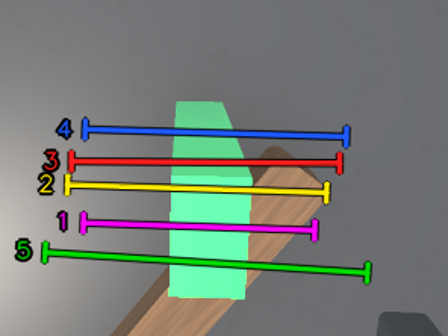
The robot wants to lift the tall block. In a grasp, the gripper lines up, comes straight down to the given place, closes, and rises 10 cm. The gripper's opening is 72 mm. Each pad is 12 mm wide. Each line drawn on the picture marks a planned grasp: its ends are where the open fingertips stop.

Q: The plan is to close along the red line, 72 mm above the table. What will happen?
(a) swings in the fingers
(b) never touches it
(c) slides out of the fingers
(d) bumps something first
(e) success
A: e
